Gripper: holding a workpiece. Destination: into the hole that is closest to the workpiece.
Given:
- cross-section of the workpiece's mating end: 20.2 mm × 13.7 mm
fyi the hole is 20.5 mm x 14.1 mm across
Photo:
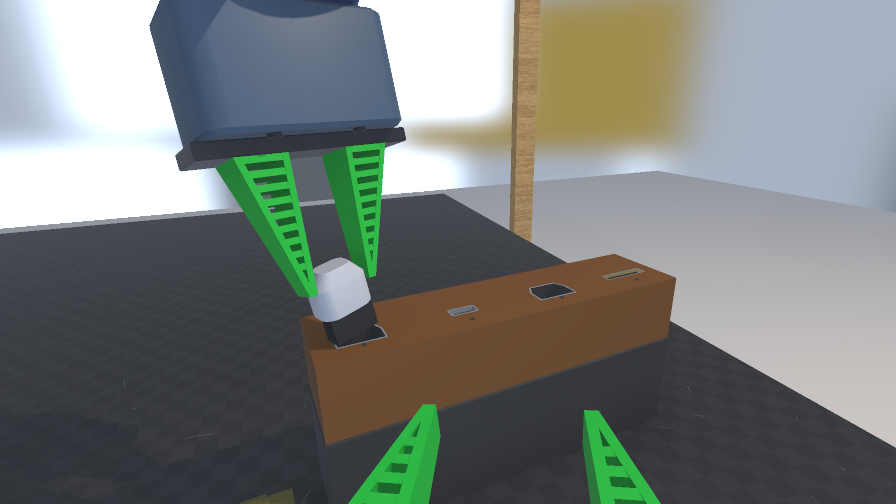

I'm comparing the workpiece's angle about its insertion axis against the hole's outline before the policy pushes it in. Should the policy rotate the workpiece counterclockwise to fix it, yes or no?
No.

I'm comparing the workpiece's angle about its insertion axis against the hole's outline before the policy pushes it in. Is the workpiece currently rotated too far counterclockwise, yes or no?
Yes.

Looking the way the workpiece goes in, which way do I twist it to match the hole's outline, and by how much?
Clockwise, 20°

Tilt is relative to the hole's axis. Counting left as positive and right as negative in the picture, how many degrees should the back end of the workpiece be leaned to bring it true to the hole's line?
-9°

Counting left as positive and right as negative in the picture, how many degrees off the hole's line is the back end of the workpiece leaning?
9°

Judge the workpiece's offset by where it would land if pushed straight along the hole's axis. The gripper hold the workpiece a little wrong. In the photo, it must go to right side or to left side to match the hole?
Right side

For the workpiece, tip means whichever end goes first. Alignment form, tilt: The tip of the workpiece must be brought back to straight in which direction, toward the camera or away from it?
The tip must be brought back 3° toward the camera.
